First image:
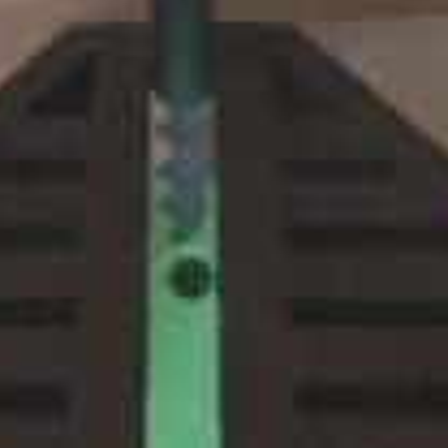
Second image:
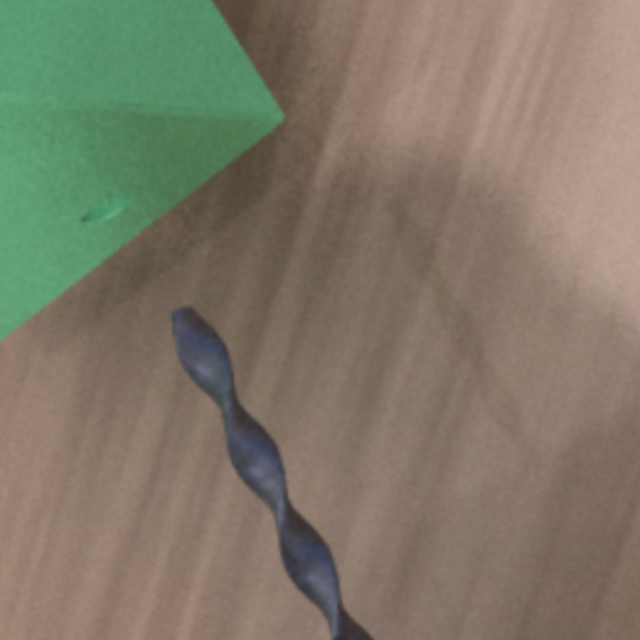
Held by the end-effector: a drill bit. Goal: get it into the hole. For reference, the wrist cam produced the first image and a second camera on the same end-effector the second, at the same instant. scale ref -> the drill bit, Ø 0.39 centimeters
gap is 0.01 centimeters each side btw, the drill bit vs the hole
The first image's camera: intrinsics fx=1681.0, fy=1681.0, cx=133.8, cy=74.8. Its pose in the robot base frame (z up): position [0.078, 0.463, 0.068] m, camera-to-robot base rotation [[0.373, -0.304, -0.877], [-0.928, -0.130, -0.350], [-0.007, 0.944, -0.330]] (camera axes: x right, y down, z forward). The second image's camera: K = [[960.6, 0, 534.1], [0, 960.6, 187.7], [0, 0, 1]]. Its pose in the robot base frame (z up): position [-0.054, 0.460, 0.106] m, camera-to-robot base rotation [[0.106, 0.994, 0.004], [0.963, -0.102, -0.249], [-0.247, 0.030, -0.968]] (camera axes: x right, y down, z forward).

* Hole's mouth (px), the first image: [191, 275]
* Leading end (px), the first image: [182, 224]
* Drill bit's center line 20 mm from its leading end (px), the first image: [182, 154]
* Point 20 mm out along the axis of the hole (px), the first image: [171, 218]
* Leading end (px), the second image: [181, 310]
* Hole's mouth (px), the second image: [106, 210]
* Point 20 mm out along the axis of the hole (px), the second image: [226, 409]
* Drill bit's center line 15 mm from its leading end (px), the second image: [260, 466]
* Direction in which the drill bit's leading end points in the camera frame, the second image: [-0.48, -0.87, 0.09]
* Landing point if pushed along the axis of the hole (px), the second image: [121, 209]
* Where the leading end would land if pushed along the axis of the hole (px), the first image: [192, 253]
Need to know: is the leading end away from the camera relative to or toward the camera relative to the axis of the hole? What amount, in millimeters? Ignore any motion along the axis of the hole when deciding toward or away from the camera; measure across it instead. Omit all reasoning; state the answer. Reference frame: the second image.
1.7 mm away
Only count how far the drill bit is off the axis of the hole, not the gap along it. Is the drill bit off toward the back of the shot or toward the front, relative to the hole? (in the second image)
Toward the back
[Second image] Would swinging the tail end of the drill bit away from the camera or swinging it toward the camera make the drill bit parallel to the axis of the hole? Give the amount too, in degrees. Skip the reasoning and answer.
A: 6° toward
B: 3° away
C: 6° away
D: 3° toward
D
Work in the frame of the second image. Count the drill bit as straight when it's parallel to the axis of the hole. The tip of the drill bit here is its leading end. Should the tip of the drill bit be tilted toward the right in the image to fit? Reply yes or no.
no
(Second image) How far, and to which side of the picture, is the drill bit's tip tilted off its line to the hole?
4° to the right
